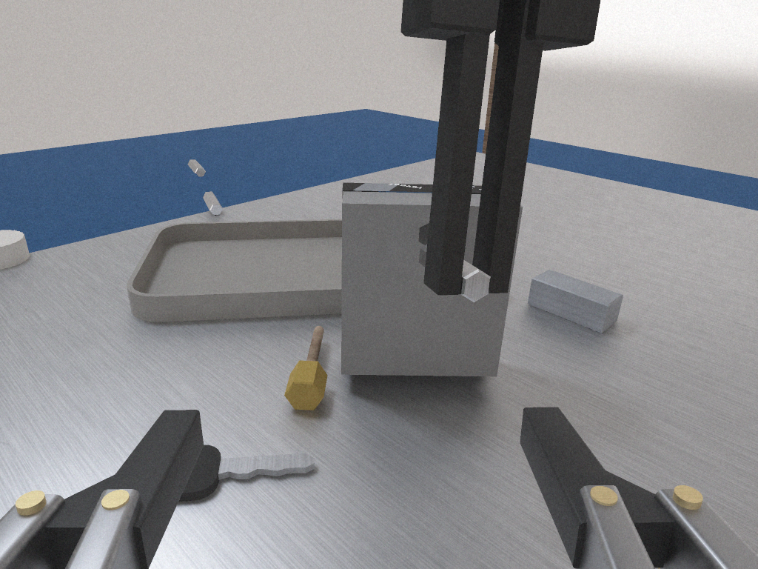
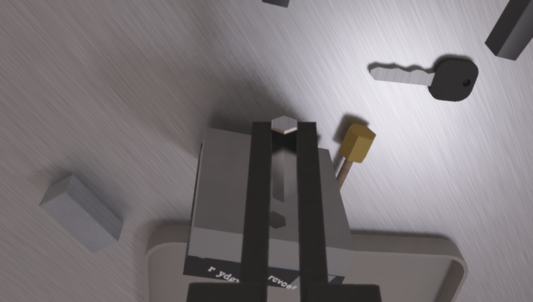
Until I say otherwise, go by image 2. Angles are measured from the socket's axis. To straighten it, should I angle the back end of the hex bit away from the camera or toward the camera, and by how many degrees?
Away from the camera, 11.4 degrees
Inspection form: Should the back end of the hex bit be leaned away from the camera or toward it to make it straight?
The back end should be leaned 11.4° away from the camera.
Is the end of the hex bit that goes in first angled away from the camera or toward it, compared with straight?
away
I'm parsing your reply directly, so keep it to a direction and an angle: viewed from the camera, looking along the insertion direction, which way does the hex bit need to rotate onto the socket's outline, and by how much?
counterclockwise 3.2°
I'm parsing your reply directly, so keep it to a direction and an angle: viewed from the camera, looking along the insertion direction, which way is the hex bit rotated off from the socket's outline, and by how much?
clockwise 3.2°
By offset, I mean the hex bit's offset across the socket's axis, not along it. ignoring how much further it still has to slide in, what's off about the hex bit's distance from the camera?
it's too far
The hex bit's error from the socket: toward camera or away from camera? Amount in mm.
Away from camera, 3.3 mm.
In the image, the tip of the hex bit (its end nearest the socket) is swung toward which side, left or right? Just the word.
right
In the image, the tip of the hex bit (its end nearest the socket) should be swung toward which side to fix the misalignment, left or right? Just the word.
left
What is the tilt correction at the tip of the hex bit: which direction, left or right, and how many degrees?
Left, 12.4°
